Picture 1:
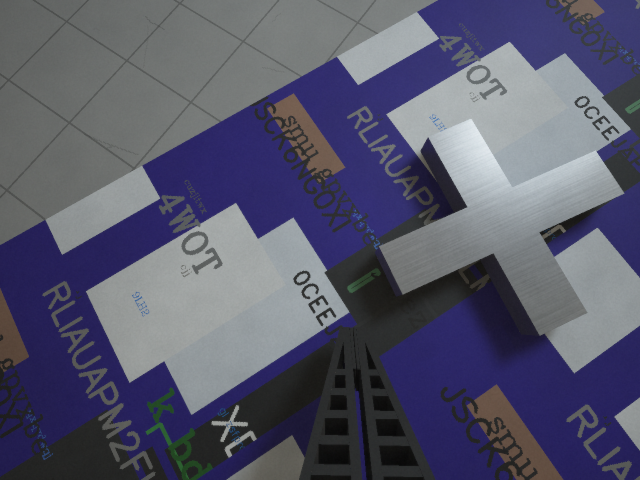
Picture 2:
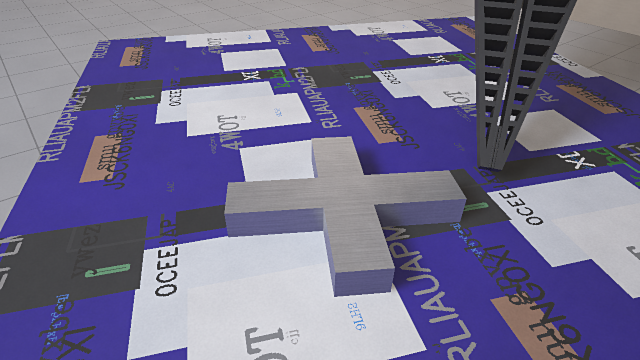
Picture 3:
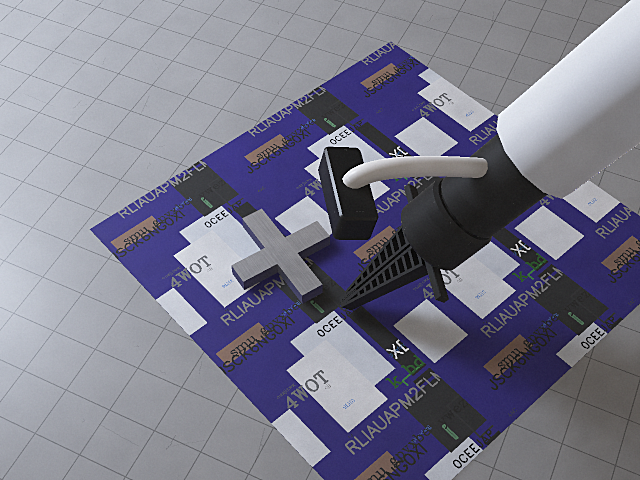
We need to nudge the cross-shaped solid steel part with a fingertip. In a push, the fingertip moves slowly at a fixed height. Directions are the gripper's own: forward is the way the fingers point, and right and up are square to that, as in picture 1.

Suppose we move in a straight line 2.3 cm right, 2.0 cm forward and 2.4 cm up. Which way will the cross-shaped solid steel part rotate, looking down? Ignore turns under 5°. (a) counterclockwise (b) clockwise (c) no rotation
b
